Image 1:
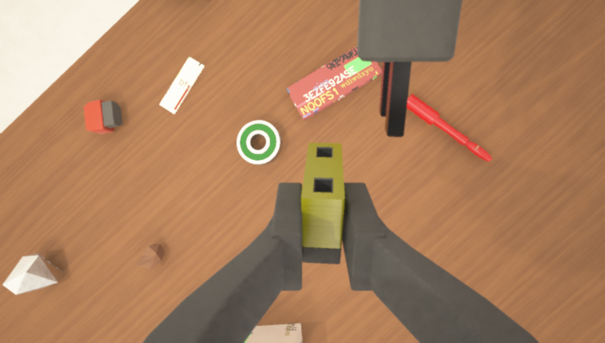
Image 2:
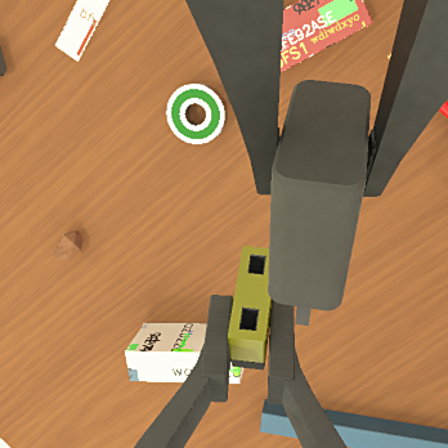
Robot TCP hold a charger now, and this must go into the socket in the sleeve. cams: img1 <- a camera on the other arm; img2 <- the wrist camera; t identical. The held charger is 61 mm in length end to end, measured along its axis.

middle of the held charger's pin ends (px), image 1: [389, 123]
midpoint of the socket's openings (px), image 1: [324, 167]
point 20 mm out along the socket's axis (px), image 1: [325, 110]
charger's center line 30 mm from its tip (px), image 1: [400, 4]
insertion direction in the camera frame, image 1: [0.01, 0.86, 0.51]
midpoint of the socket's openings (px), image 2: [253, 290]
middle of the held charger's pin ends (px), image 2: [307, 288]
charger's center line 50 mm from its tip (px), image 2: [322, 161]
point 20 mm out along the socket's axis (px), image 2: [252, 260]
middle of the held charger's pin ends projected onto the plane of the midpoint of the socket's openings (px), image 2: [303, 316]
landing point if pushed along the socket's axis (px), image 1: [381, 181]

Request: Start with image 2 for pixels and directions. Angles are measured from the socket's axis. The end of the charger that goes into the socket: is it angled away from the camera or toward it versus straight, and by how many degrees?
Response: Toward the camera, 9°

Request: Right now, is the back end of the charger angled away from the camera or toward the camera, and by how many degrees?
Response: Away from the camera, 9 degrees

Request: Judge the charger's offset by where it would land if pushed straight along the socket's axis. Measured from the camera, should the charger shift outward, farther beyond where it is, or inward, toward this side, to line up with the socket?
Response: Outward

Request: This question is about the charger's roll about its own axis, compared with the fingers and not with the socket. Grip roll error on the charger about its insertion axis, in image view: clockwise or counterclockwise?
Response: clockwise

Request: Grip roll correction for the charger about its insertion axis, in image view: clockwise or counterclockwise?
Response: counterclockwise

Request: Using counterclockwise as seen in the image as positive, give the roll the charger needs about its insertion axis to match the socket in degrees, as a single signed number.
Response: 4

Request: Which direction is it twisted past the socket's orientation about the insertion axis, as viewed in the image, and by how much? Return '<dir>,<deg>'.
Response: clockwise,4

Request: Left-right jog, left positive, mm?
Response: 17.9 mm

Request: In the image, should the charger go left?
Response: Yes
